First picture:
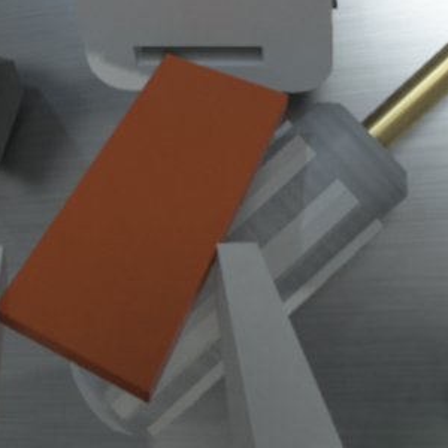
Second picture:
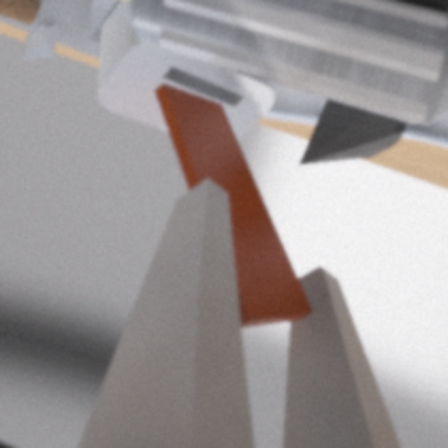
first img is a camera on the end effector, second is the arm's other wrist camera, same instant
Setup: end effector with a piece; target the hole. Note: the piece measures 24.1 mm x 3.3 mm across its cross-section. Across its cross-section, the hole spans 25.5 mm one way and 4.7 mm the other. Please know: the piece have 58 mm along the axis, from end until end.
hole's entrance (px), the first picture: [197, 55]
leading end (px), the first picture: [225, 79]
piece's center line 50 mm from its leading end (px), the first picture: [96, 305]
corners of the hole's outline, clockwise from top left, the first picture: [132, 46], [262, 46], [264, 65], [137, 65]
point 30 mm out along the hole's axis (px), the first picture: [173, 172]
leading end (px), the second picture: [189, 97]
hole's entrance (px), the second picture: [205, 87]
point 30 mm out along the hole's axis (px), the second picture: [219, 175]
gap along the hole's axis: 6.6 mm
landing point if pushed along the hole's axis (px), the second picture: [187, 80]
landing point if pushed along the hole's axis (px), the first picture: [228, 56]

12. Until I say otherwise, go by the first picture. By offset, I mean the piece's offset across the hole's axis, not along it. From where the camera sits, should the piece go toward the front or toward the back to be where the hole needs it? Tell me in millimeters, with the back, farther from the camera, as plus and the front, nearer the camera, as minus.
+1.5 mm

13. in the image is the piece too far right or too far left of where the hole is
too far right

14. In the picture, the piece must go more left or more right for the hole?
More left

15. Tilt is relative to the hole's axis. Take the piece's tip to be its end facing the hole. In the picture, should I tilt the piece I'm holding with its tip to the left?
Yes

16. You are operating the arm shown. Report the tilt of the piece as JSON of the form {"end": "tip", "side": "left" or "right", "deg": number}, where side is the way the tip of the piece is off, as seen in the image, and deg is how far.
{"end": "tip", "side": "right", "deg": 15}

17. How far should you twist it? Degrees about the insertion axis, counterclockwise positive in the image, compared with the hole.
+10

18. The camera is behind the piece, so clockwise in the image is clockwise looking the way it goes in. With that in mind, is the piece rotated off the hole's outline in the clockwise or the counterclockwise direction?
It's rotated off in the clockwise direction.

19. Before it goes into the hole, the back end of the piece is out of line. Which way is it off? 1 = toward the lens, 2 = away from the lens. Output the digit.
2

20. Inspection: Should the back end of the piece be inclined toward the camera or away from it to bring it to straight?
The back end should be inclined 4° toward the camera.
